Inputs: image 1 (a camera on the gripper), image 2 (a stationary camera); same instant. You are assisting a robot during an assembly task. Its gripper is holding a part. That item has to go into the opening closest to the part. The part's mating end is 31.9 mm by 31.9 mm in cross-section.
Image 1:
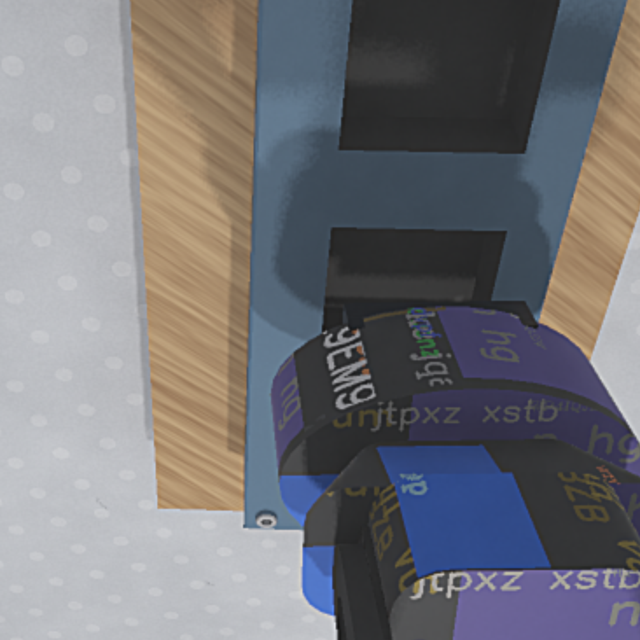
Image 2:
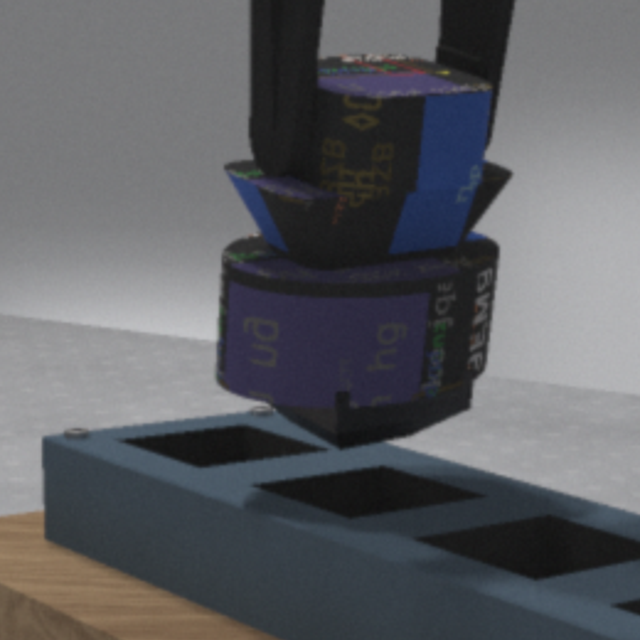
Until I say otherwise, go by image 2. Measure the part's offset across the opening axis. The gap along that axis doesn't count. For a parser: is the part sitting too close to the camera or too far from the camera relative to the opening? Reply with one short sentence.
It is too far from the camera.

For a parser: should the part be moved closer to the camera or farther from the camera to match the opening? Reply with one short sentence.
It should be moved closer to the camera.

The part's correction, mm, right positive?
4 mm

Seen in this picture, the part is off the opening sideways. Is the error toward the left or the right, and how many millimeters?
Toward the left, 4 mm

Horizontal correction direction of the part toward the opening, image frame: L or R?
R

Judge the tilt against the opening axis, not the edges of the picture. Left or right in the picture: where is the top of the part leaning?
Right

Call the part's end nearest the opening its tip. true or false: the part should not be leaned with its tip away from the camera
true

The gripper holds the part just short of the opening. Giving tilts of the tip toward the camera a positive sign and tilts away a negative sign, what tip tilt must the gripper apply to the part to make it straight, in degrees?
+9°

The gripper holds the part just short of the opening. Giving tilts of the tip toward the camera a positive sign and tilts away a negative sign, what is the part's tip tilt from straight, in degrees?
-9°
